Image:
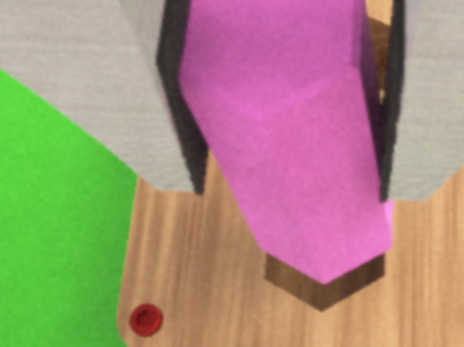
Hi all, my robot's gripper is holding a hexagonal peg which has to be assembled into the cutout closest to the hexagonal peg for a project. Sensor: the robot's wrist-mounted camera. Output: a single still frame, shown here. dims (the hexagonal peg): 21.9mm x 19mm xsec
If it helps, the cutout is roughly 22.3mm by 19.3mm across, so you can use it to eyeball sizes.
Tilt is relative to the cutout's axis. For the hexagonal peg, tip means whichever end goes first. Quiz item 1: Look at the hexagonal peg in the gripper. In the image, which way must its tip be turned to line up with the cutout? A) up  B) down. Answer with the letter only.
A
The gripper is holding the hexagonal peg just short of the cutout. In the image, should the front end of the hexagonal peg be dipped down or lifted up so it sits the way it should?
up
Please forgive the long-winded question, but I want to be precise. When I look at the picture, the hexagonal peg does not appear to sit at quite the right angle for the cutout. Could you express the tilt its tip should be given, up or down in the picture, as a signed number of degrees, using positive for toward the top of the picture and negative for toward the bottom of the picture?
+3°
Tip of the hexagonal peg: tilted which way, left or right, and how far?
5° to the left
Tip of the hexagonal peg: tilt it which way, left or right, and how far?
5° to the right
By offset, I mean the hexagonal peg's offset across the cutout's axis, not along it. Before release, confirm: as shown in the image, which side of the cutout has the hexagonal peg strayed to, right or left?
Right
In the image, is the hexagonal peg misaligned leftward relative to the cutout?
No
